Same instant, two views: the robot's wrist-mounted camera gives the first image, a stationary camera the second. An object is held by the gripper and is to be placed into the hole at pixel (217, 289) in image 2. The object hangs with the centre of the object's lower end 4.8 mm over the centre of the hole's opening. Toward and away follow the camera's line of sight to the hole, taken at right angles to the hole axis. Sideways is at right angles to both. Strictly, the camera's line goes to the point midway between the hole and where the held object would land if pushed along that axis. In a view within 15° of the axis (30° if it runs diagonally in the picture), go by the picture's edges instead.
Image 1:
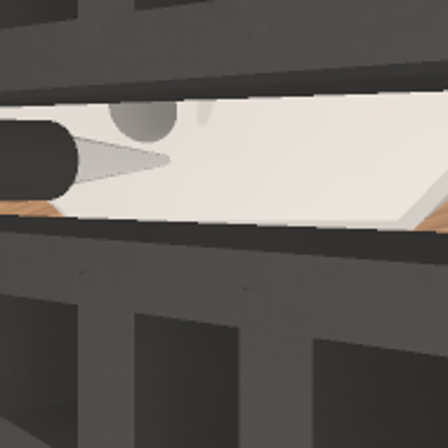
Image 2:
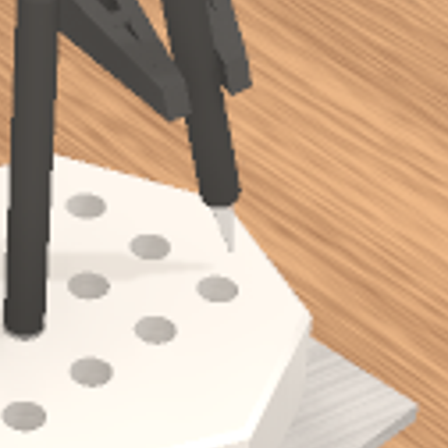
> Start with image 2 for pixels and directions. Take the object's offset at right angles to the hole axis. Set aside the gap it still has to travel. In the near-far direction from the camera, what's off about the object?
It's too far from the camera.

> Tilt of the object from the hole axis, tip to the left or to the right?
Right

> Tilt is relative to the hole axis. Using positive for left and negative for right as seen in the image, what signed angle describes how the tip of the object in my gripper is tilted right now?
-10°

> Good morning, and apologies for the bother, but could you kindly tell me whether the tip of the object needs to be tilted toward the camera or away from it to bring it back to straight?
Toward

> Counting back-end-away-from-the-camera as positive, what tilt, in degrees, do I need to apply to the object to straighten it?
15 degrees
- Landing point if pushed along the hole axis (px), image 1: [187, 148]
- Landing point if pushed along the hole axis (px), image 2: [229, 270]
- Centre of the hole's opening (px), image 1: [142, 107]
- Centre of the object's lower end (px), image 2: [231, 250]
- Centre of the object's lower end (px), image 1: [166, 160]
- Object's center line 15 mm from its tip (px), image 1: [71, 160]
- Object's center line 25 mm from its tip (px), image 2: [216, 171]

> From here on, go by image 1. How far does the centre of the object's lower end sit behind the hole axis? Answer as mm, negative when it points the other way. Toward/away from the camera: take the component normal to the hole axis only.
-2.2

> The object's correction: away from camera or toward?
Away from the camera.

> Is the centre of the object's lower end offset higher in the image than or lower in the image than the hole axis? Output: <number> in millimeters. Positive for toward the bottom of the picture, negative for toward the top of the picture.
6.2
